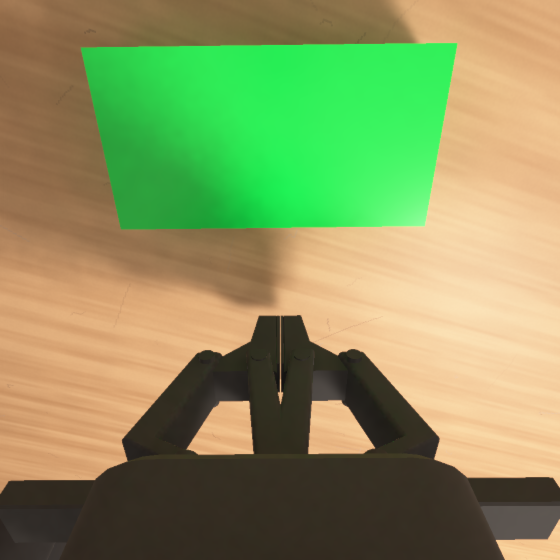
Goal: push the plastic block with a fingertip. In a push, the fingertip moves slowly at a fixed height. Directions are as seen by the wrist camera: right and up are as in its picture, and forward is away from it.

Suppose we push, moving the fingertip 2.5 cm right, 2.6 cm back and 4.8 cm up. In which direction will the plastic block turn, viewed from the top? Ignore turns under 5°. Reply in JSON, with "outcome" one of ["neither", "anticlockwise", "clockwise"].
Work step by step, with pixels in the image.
The push goes from [280, 329] to [368, 172].
In the image, it goes mostly up.
The center of mass is at [271, 138].
The push's line passes right of the center of mass.
Pushing up, right of the center of mass, turns it counterclockwise.
Answer: {"outcome": "anticlockwise"}
